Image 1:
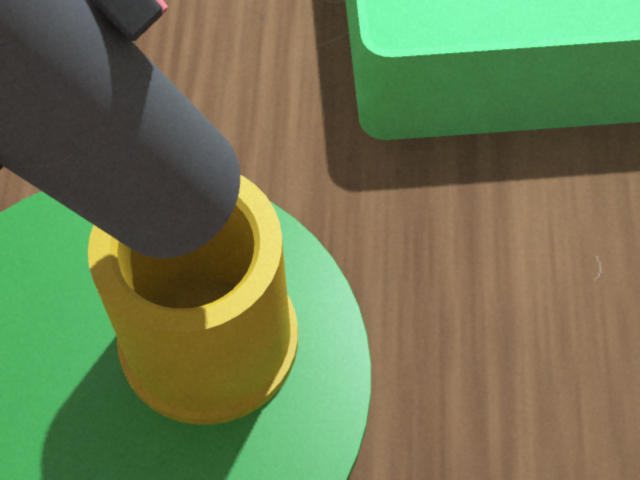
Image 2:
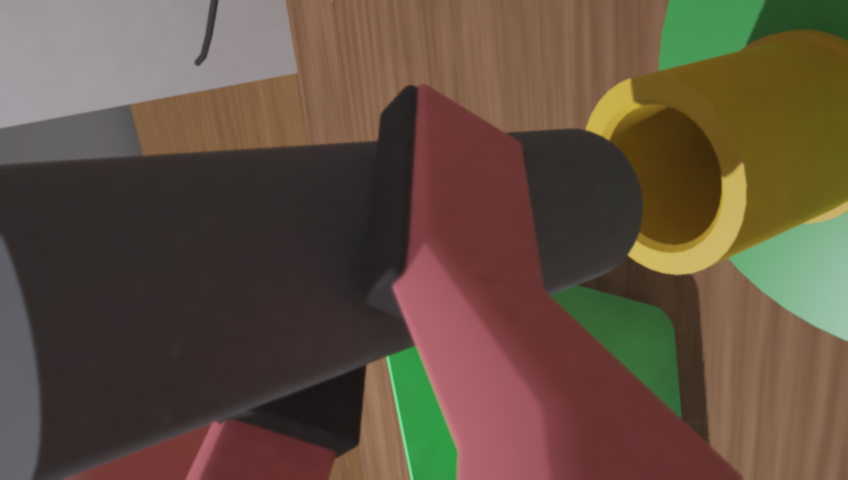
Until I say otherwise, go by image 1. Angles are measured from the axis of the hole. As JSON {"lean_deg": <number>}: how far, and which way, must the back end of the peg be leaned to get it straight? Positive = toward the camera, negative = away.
{"lean_deg": -7}

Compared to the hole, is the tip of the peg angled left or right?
Right.

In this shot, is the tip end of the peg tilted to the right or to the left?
It's tilted to the right.

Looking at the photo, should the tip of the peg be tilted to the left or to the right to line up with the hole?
To the left.
